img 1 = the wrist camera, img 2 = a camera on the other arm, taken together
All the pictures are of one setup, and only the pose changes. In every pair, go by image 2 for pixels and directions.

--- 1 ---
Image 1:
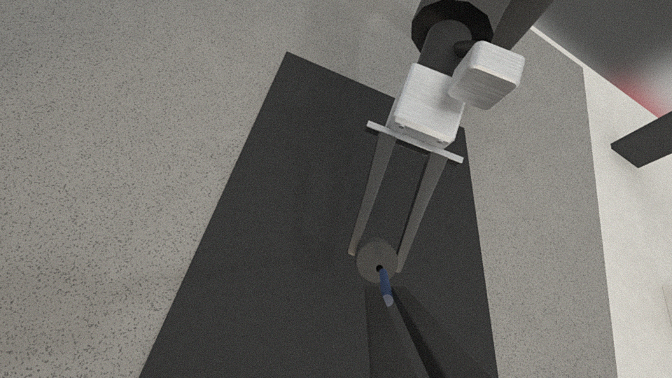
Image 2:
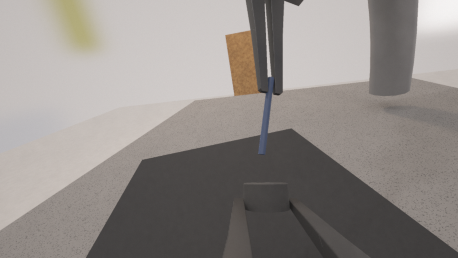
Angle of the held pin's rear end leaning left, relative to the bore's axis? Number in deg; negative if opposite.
-9
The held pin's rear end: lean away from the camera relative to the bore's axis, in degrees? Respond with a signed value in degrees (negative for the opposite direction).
-1
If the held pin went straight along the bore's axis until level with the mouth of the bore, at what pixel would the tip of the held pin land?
(262, 183)
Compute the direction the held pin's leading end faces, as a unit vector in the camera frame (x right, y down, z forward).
[-0.15, 0.97, -0.19]

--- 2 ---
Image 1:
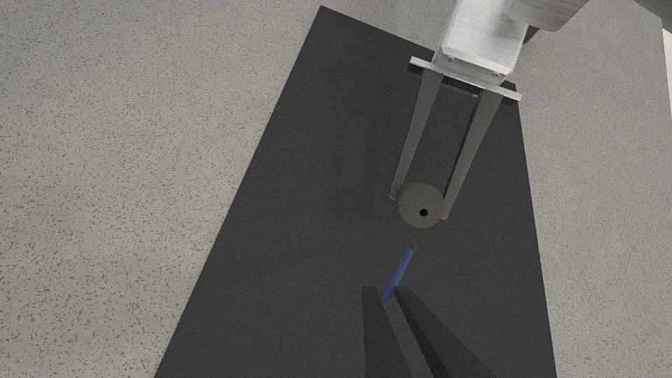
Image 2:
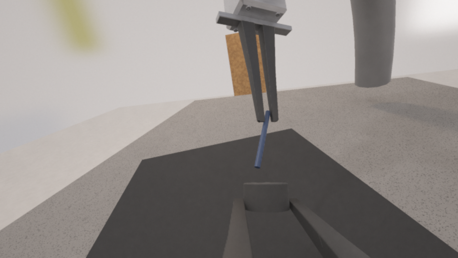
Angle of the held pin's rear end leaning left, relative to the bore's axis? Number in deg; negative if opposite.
-12
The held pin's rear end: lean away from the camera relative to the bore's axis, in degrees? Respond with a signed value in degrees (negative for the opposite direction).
18
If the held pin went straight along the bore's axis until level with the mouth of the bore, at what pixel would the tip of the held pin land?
(257, 181)
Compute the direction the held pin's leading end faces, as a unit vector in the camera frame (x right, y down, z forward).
[-0.24, 0.84, -0.48]

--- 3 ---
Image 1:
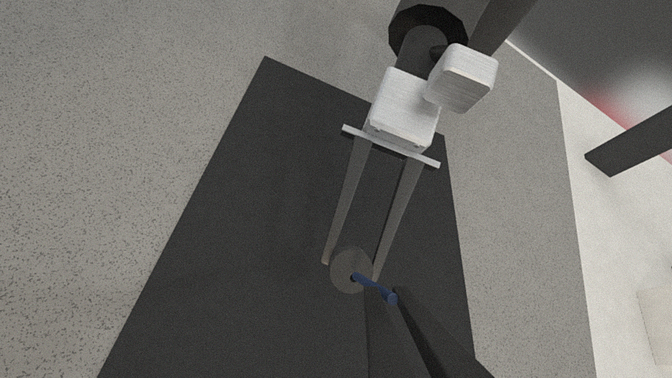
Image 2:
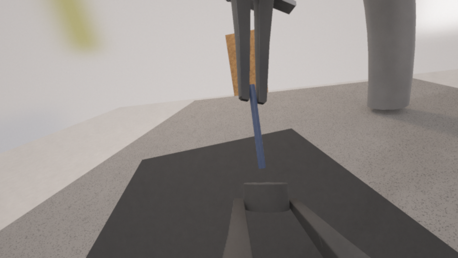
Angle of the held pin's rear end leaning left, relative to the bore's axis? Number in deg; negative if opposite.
5
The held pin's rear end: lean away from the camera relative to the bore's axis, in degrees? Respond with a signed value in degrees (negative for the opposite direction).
-10
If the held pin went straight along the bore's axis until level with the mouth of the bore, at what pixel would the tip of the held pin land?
(262, 183)
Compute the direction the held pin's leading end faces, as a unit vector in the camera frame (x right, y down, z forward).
[0.12, 0.99, -0.08]

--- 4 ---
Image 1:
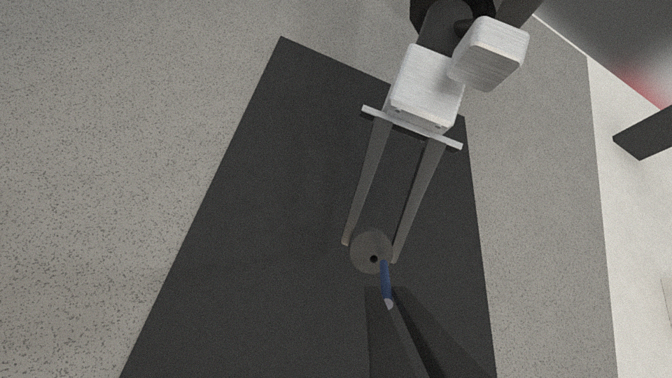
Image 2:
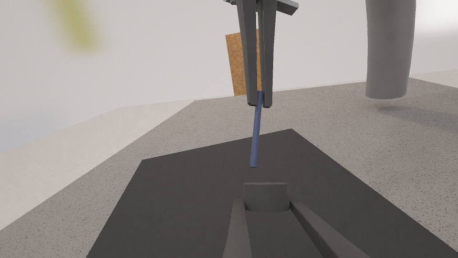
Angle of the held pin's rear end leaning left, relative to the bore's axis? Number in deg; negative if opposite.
-7
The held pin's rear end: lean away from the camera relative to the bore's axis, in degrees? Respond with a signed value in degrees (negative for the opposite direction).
4
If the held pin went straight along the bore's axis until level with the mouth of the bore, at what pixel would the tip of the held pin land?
(253, 183)
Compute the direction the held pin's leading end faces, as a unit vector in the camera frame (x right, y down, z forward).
[-0.12, 0.95, -0.28]

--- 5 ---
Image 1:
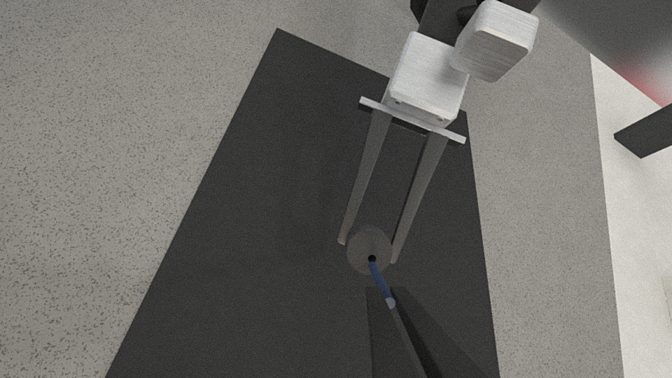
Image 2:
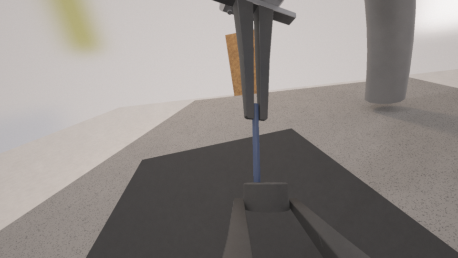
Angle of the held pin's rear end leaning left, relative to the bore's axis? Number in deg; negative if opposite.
-1
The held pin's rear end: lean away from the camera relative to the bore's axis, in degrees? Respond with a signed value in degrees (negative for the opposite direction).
-2
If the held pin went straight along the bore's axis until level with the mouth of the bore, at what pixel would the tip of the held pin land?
(257, 182)
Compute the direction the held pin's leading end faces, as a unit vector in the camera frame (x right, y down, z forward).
[0.00, 0.98, -0.20]
